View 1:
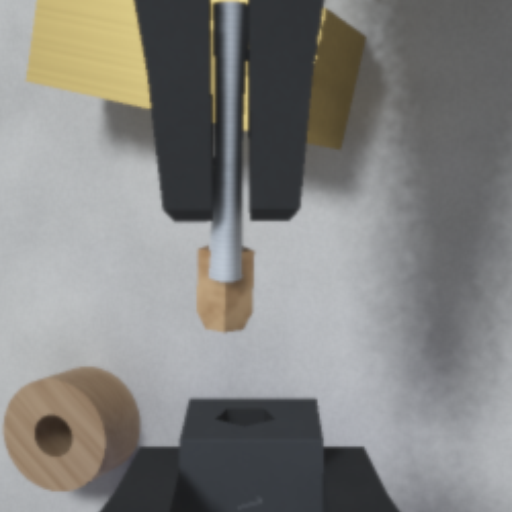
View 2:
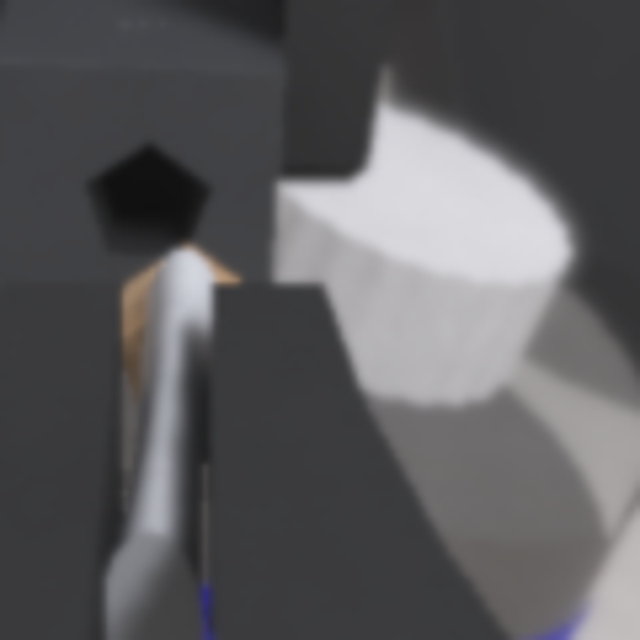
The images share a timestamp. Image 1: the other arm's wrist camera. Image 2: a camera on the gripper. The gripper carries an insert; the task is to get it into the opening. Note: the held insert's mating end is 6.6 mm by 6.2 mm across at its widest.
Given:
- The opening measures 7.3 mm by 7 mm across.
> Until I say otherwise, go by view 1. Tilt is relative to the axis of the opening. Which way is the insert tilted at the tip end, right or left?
Left
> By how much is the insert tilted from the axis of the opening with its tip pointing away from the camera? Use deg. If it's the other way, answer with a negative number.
-1
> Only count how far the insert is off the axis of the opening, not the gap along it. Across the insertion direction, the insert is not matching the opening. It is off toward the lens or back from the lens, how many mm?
Back from the lens, 0.8 mm.
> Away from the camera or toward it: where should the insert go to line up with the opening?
Toward it
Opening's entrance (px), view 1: (245, 416)
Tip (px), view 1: (224, 328)
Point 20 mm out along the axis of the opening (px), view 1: (244, 252)
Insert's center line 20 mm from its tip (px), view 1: (228, 155)
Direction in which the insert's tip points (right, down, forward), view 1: [-0.04, 0.95, 0.30]
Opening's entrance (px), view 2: (148, 204)
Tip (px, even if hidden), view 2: (189, 289)
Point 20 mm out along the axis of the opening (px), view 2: (139, 344)
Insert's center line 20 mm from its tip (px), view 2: (170, 461)
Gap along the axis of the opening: 10.9 mm
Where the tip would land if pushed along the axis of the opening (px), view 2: (190, 217)
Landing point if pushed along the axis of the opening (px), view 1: (225, 414)
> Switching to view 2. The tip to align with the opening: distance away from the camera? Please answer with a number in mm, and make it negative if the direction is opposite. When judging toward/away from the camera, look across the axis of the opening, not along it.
-0.7
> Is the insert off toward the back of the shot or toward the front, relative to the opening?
Toward the back
